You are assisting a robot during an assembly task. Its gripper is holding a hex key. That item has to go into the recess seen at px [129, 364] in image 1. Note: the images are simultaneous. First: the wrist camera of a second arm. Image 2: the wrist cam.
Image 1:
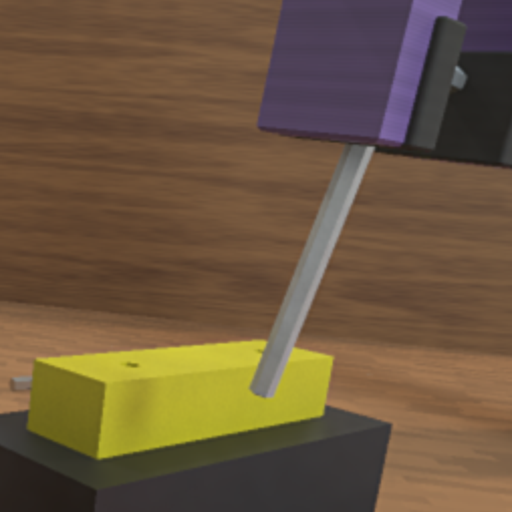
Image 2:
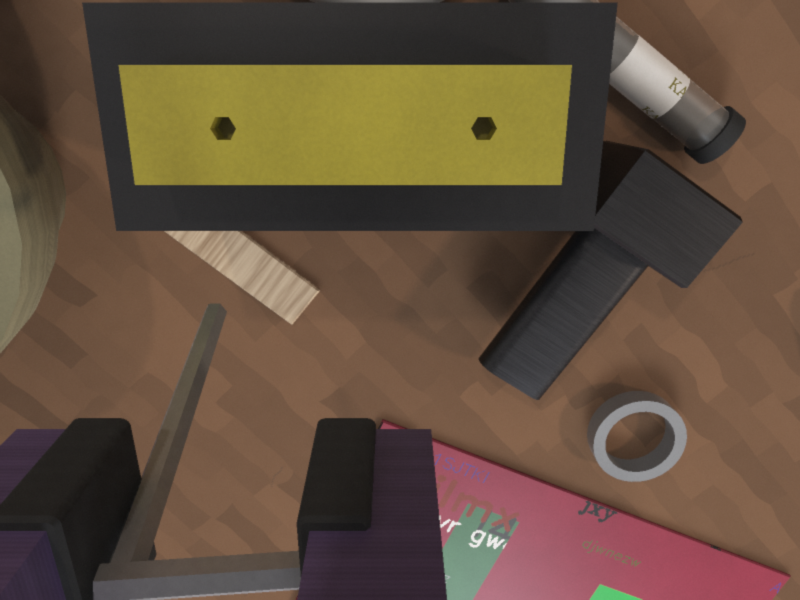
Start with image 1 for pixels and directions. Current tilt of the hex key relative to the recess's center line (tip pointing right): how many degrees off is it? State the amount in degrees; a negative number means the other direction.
-11
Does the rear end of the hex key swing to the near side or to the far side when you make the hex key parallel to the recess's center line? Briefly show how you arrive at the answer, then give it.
If it were straight, the hex key would be seen about 78° from end-on
It's seen about 76° from end-on
Its rear end leans 78 - 76 = 2° to the near side, so its tip points to the far side
=> Far side
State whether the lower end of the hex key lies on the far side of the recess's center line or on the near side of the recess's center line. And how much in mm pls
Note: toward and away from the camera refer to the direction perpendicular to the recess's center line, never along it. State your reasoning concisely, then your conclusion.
Image 1: tip at (260,394), recess at (129,364)
Image 2: tip at (216,311), recess at (223,128)
Let g be the gap along the axis, d the offset away from image 1's camera, and s the offset to the right in image 1
s ≈ 25.5 mm
In image 1 it looks -2.5 mm out along the axis: 0.98 g + 0.2 d - 0.01 s = -2.5
In image 2 it looks 10.2 mm out along the axis: 0.27 g - 0.85 d - 0.45 s = 10.2
Solving: g = 2.7 mm, d = -24.6 mm
=> Near side, 24.6 mm
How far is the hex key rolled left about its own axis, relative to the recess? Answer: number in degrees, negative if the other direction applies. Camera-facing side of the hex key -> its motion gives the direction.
0
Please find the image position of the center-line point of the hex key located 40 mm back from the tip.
(348,174)
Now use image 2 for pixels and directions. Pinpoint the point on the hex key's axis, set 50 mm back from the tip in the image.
(145,512)
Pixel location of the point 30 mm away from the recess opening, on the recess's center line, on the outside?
(163,139)
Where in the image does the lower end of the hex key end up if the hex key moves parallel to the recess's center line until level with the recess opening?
(219,306)
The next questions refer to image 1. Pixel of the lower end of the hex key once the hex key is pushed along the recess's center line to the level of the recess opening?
(257,408)
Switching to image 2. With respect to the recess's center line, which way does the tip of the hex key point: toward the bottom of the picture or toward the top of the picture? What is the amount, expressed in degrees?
Up, 11°
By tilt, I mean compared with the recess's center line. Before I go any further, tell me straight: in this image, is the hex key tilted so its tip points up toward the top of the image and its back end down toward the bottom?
Yes
